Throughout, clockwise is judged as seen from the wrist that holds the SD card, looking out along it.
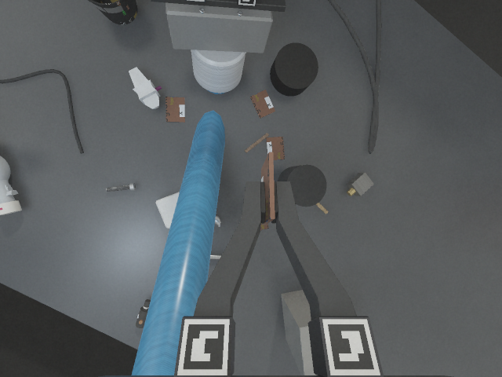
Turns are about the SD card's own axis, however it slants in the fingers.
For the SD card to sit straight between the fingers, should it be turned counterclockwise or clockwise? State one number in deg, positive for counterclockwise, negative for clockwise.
6.4
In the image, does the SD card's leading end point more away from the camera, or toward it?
away
